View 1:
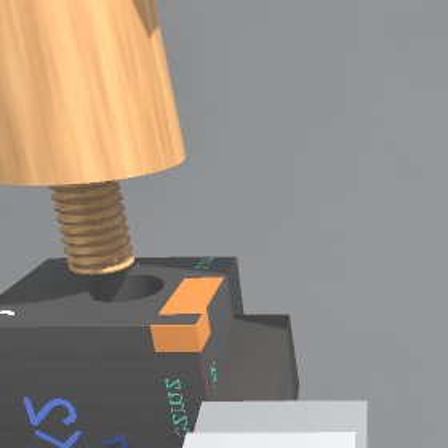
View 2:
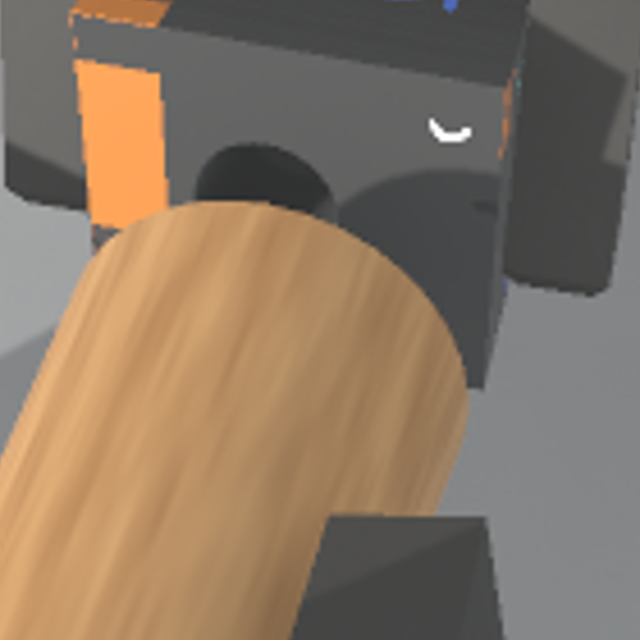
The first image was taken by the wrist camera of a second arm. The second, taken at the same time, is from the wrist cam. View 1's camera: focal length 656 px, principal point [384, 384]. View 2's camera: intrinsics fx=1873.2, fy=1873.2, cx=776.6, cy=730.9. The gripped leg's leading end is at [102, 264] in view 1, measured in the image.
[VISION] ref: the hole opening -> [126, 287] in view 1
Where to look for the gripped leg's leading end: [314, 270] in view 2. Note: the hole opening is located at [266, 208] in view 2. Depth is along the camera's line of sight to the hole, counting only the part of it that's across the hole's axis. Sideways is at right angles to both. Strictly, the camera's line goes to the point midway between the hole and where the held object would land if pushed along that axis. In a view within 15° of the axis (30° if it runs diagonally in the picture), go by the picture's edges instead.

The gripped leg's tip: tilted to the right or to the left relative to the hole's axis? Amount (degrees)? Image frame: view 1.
Left, 1 degree

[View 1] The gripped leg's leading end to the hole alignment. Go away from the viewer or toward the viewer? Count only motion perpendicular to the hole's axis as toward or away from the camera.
Toward

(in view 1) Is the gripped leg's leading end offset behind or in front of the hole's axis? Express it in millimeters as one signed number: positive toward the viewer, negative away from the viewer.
-4

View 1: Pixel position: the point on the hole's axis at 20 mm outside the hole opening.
[88, 114]

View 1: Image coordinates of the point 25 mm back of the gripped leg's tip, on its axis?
[52, 39]

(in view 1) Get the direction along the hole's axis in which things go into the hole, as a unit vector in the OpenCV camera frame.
[0.01, 0.87, 0.50]

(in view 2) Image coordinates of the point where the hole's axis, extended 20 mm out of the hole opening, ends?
[189, 388]

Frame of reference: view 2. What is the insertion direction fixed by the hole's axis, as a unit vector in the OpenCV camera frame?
[0.03, -0.71, 0.71]

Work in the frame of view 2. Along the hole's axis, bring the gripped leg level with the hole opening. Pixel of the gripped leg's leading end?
[321, 253]

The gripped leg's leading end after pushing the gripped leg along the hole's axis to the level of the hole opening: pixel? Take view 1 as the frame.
[106, 280]
